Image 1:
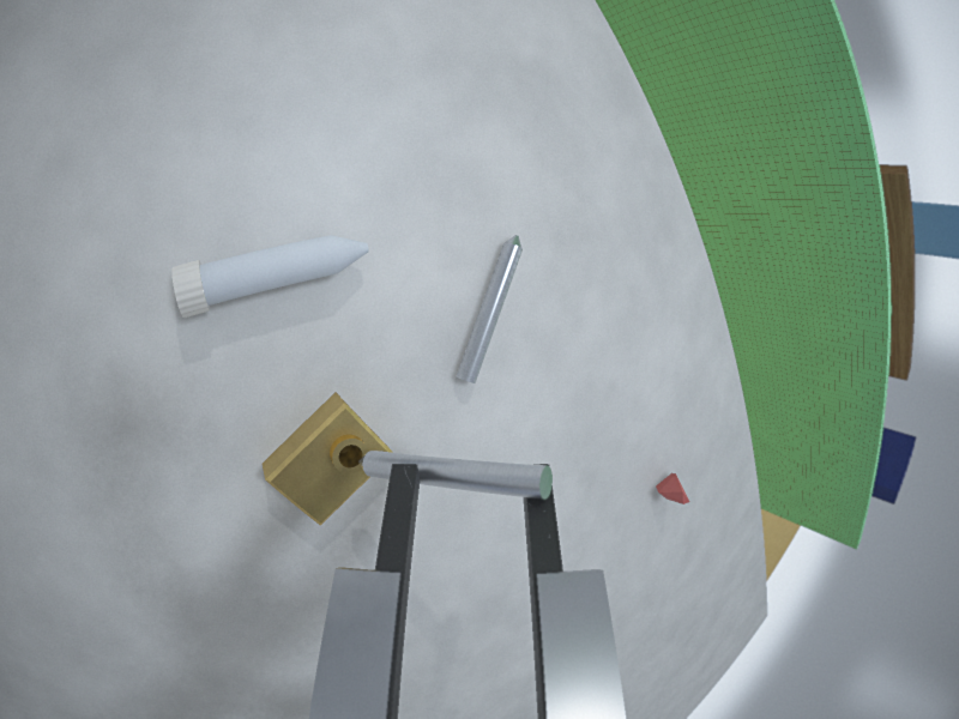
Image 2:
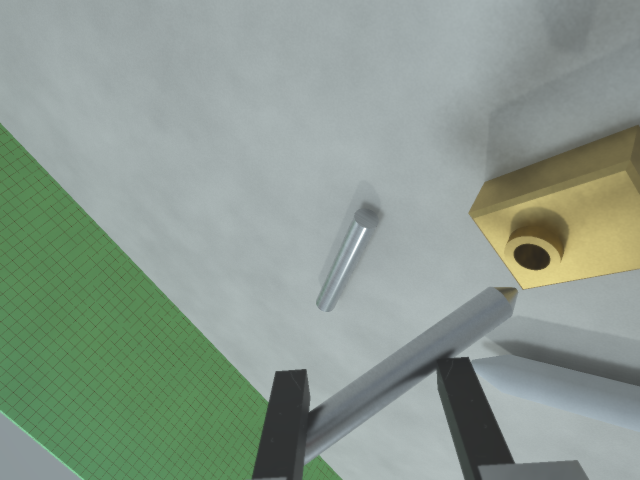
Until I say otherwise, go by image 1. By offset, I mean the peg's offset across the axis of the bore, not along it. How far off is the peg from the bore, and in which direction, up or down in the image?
3 mm up

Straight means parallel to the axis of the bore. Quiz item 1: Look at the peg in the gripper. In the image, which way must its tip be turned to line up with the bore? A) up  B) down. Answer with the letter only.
A

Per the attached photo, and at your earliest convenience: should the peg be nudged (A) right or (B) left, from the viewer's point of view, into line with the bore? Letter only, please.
B

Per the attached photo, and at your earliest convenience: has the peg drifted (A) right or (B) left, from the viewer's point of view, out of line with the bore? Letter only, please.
A

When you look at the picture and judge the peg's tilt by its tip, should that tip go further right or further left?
The tip should go further right.

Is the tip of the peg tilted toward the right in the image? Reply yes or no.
no

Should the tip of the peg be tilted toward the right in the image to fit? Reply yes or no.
yes
